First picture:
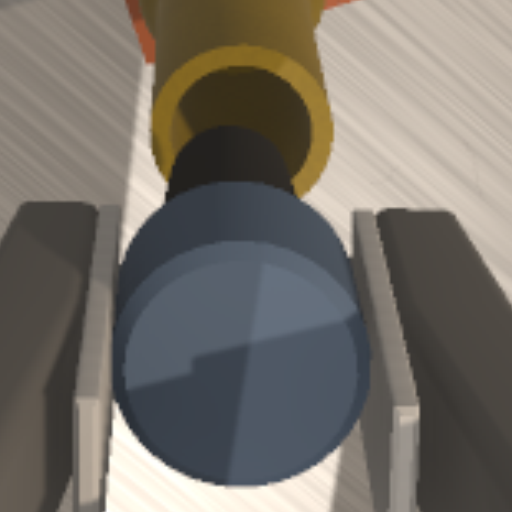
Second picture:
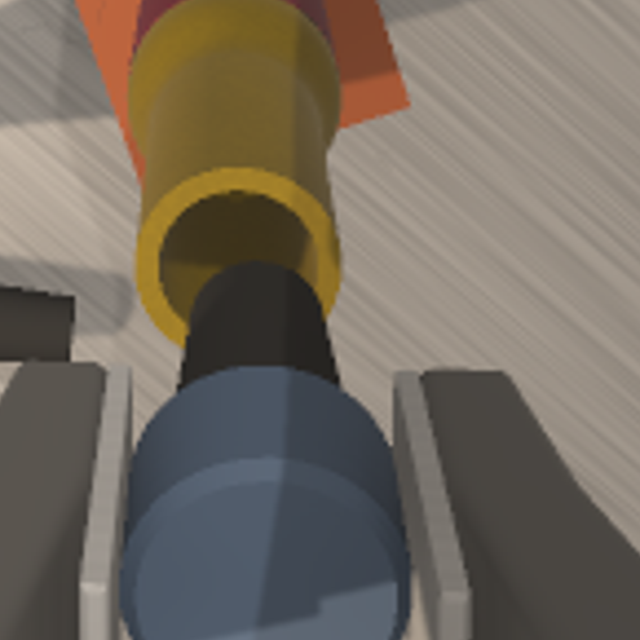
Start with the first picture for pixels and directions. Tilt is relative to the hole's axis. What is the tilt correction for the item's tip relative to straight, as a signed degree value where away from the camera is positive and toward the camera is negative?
-2.8°

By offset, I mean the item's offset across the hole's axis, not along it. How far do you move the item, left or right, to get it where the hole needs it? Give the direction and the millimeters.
1 mm right
